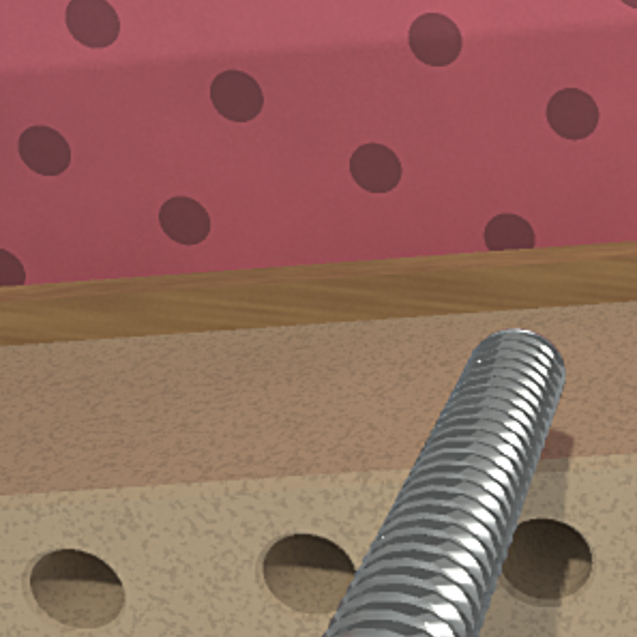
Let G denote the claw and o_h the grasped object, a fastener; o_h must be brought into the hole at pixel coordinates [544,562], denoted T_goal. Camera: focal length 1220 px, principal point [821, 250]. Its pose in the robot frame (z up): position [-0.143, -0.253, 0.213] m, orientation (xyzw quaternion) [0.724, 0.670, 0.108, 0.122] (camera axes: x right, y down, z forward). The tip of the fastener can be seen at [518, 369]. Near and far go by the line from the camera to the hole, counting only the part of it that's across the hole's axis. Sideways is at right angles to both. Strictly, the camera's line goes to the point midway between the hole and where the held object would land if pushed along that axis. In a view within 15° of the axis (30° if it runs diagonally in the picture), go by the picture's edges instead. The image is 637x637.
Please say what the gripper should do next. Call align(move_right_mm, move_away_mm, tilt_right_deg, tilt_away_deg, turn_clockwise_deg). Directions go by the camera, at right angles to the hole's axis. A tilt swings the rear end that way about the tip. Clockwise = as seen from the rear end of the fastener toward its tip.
align(13.4, 29.6, -3, -1, 0)
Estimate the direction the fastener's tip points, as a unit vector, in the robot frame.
[-0.04, -0.04, -1.00]
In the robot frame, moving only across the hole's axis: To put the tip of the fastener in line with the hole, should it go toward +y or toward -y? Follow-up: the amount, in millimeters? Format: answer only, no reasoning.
4 mm -y
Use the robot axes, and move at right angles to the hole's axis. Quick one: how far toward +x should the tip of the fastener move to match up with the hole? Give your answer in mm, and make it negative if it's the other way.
32
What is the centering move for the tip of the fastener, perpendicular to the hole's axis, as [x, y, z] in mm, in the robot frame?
[32.3, -3.6, 0.0]
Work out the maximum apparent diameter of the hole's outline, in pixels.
95
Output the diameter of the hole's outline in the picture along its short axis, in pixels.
80
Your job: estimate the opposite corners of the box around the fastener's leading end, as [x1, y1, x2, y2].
[471, 326, 566, 411]
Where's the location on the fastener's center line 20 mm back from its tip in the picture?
[482, 453]
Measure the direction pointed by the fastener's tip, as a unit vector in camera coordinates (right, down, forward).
[-0.04, -0.36, 0.93]
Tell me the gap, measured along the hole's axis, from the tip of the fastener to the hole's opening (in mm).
8
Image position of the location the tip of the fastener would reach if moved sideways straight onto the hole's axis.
[530, 597]
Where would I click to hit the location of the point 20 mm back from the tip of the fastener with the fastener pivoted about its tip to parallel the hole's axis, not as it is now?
[473, 447]
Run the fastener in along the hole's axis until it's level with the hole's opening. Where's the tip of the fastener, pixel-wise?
[534, 343]
